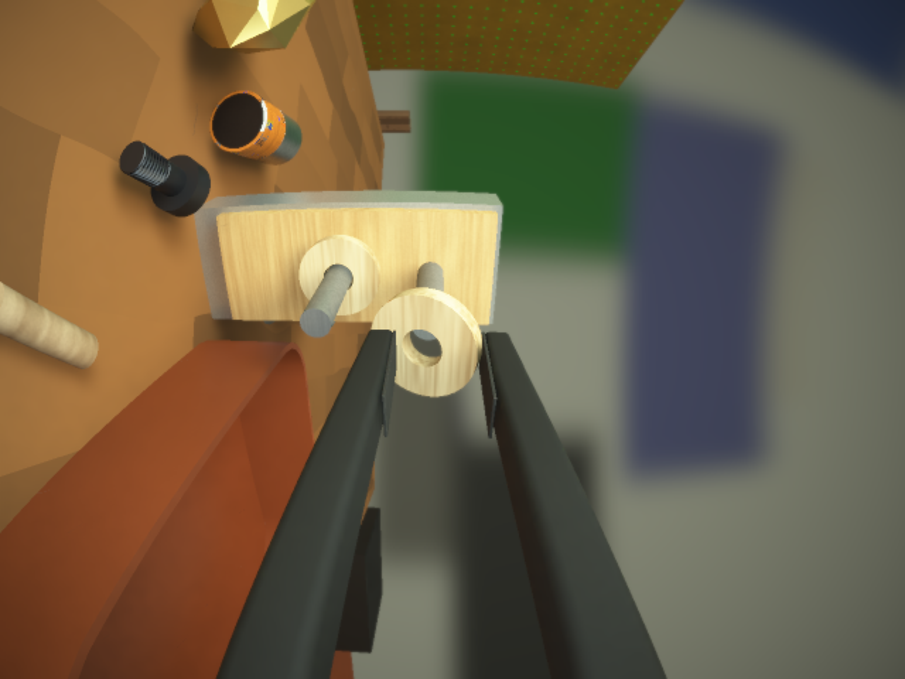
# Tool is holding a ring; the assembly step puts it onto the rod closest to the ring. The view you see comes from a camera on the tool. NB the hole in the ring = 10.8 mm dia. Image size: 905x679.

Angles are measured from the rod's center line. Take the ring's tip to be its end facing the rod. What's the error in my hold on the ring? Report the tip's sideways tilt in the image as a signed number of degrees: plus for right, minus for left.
19.1°

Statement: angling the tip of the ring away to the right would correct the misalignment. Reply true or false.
false
